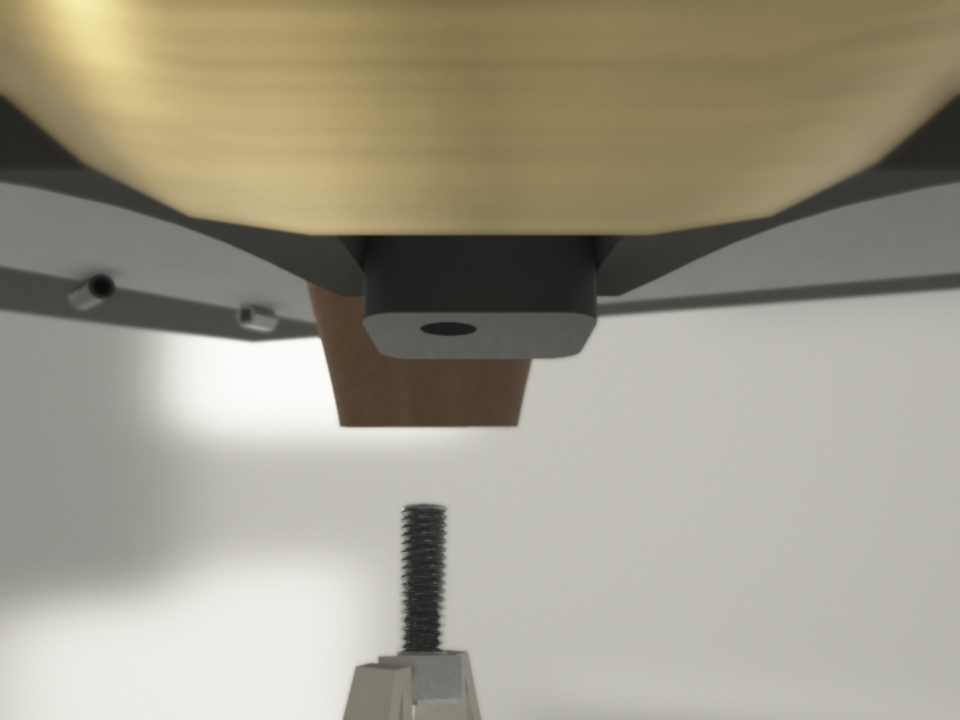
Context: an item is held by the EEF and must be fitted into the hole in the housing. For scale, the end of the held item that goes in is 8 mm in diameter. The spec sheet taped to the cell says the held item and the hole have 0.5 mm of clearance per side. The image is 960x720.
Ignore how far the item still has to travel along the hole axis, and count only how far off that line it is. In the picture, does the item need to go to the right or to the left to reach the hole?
It needs to go to the right.

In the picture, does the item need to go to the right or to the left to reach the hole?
It needs to go to the right.

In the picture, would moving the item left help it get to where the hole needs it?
No

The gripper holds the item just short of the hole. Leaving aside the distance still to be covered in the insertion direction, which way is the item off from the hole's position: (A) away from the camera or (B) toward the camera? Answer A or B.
A

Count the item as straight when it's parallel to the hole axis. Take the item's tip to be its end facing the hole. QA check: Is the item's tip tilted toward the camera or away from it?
The tip is tilted 8° away from the camera.
